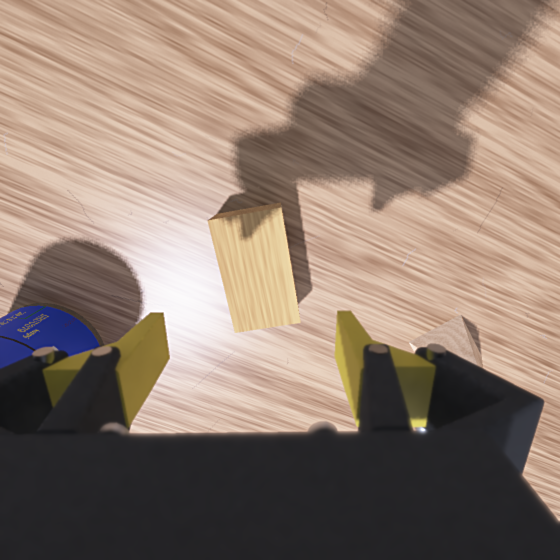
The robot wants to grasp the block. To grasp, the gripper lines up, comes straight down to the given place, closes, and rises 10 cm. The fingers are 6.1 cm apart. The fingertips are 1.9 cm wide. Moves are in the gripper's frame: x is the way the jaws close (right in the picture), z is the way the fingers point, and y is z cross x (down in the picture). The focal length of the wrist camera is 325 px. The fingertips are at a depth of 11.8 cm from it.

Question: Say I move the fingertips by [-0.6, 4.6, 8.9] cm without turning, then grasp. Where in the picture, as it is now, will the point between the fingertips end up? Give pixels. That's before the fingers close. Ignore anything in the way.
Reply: [255, 331]

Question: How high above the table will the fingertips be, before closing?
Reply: 1.1 cm

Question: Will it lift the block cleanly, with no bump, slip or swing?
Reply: No.
